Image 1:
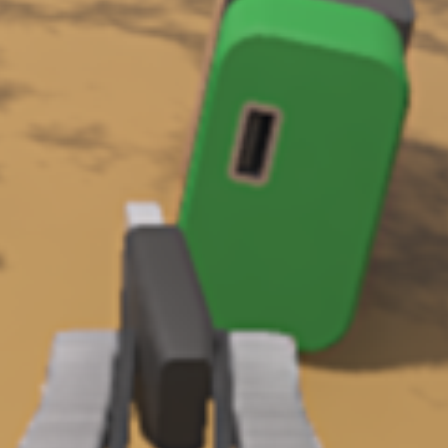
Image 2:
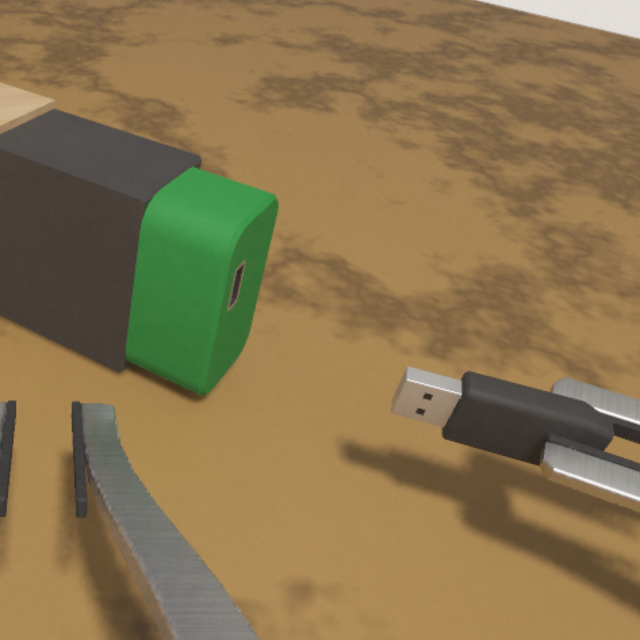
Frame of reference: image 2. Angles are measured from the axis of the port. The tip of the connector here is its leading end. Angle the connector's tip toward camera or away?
away
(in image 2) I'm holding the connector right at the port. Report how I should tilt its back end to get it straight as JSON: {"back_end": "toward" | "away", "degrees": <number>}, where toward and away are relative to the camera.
{"back_end": "toward", "degrees": 11}
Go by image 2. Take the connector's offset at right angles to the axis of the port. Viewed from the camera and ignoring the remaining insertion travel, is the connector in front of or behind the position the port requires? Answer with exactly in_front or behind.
in_front
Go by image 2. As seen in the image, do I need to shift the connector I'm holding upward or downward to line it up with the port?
upward
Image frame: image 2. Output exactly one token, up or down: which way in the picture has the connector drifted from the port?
down
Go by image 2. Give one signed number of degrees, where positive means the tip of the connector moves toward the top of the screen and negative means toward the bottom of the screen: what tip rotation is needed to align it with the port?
8
